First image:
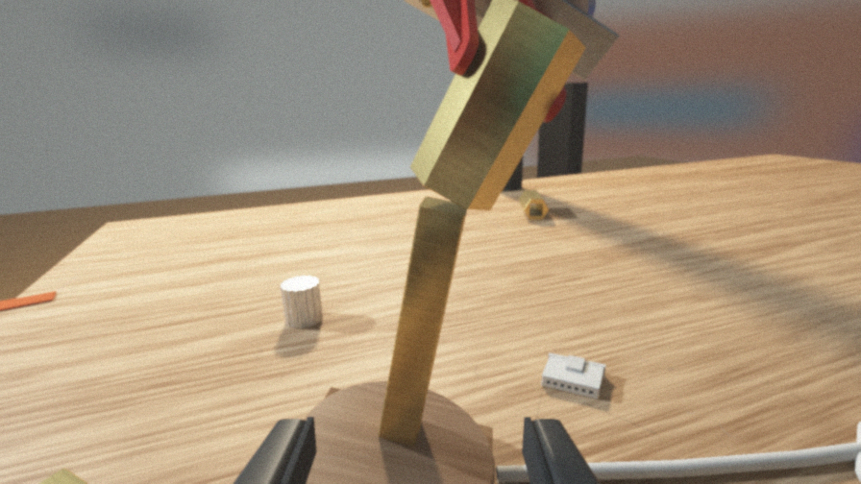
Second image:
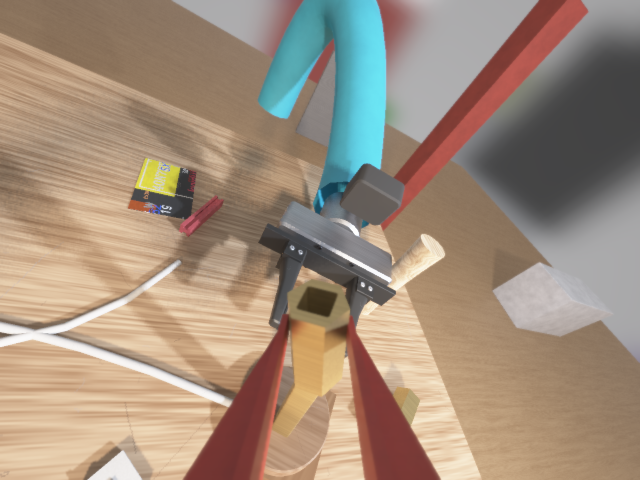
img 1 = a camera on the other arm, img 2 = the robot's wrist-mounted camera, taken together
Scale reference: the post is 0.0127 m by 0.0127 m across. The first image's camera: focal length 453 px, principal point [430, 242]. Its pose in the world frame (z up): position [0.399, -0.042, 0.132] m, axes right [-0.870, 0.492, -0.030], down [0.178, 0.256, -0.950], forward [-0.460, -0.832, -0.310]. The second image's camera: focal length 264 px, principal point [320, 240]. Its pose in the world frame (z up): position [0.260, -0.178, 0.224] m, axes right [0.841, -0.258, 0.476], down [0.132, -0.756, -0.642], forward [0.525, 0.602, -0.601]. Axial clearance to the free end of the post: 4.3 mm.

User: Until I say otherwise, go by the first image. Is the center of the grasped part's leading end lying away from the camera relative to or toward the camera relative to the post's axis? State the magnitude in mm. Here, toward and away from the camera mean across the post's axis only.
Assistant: 2 mm away

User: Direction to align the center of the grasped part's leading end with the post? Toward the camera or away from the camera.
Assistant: Toward

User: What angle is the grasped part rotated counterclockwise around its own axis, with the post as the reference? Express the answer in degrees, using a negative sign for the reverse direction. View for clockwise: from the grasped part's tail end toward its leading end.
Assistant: 0

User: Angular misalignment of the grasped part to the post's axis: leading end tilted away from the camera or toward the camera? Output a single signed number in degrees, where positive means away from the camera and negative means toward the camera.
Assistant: +1

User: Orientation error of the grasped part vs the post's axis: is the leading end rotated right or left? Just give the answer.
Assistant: Left

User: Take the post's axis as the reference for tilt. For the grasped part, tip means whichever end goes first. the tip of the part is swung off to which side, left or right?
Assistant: left
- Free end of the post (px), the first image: [444, 205]
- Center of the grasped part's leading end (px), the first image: [449, 189]
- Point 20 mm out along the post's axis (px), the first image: [459, 133]
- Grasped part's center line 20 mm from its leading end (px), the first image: [485, 124]
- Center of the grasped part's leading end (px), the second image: [316, 370]
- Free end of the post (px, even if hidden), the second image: [315, 370]
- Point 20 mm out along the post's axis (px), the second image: [328, 350]
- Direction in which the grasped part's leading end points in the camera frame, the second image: [-0.02, 0.84, 0.55]
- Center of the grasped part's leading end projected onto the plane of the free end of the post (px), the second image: [313, 374]
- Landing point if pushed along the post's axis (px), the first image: [447, 204]
